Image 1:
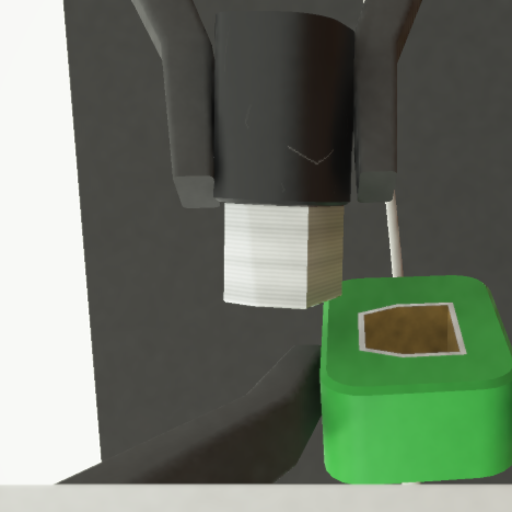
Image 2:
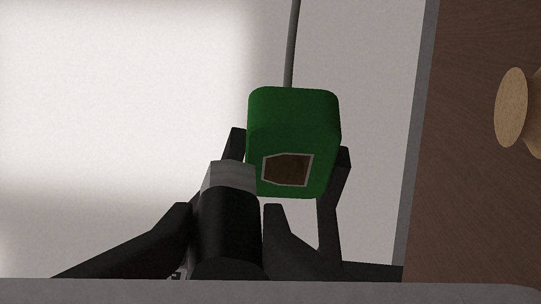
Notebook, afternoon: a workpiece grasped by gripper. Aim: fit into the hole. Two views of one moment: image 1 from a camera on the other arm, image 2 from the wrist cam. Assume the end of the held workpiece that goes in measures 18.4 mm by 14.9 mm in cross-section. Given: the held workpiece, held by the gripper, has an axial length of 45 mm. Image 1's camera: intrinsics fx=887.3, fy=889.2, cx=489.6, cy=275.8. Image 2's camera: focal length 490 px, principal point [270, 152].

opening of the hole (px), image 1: [409, 329]
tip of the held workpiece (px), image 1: [282, 299]
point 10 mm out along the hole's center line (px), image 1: [408, 275]
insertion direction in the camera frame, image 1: [-0.03, 0.92, 0.38]
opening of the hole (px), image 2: [286, 169]
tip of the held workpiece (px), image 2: [226, 179]
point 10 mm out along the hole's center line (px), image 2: [286, 193]
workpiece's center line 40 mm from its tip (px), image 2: [224, 269]
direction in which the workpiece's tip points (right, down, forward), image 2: [-0.06, -0.60, 0.80]
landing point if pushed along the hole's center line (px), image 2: [227, 165]
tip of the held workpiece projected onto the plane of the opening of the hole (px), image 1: [284, 332]
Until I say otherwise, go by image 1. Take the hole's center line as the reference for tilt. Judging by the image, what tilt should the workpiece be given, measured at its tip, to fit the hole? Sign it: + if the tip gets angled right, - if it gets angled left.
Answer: 3.6°
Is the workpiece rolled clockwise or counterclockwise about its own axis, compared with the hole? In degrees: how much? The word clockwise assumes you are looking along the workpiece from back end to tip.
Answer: clockwise, 17.2°
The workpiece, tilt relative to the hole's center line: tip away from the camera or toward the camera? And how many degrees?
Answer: toward, 16.5°
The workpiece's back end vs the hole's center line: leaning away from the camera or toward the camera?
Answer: away
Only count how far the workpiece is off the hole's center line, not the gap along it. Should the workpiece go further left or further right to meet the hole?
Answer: right
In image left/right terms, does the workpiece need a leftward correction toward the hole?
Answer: No
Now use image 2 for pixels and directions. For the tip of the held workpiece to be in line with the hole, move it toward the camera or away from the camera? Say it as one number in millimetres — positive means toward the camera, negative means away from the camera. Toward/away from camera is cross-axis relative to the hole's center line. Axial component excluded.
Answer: -1.5
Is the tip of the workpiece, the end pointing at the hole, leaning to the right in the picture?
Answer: No
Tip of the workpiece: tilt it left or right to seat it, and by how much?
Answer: Right by 3.8°
